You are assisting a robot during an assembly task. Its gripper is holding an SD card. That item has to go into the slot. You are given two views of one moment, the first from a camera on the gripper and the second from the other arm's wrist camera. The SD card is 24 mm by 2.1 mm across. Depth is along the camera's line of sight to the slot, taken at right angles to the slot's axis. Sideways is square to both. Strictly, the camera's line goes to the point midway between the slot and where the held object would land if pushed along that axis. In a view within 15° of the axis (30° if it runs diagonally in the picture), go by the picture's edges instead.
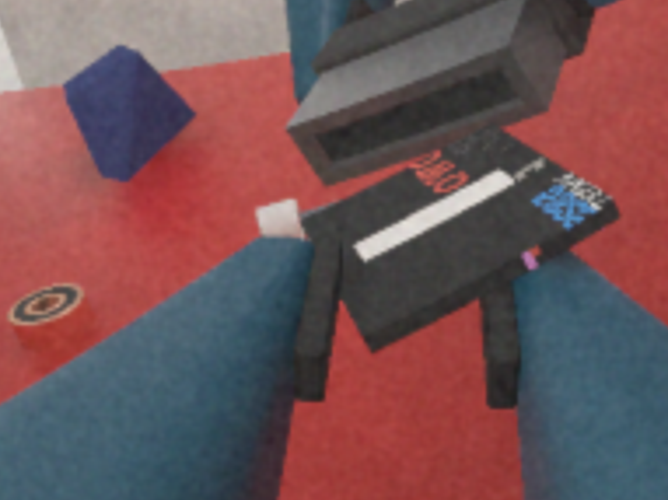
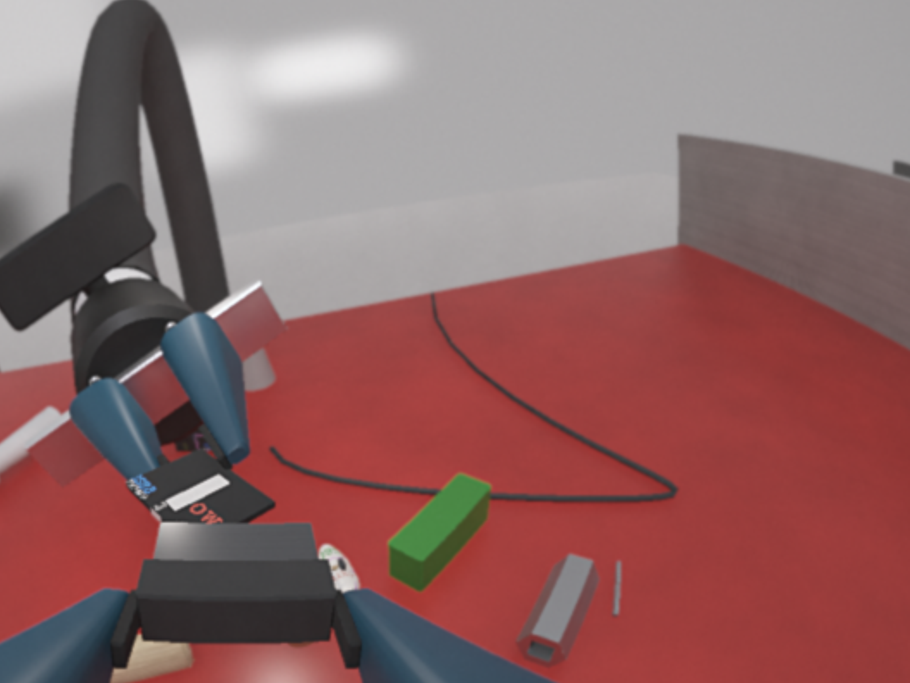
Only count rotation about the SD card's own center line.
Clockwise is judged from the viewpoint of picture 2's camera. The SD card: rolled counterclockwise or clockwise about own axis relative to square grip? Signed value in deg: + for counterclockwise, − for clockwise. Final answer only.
-26
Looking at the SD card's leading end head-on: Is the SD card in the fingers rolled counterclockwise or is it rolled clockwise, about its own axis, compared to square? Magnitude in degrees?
clockwise, 26 degrees
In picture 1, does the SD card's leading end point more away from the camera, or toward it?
away
